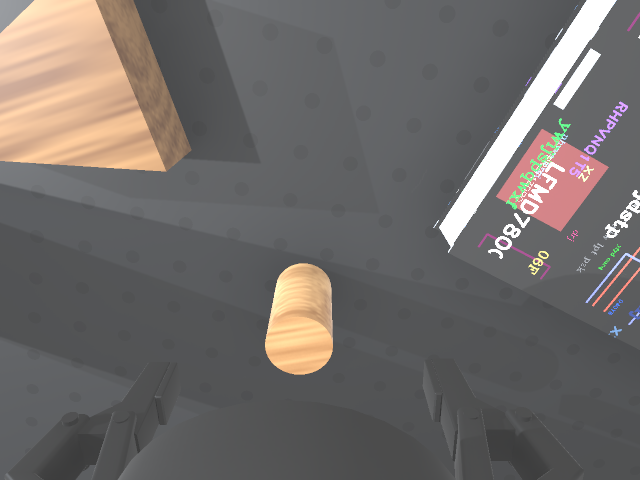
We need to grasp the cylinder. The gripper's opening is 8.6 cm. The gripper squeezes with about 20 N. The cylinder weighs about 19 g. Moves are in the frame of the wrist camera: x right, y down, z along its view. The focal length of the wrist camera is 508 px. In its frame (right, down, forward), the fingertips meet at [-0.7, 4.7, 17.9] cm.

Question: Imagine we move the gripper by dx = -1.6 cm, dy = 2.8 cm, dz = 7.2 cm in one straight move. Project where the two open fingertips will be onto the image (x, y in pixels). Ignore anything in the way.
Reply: [187, 392] and [361, 390]

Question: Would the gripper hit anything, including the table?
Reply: No
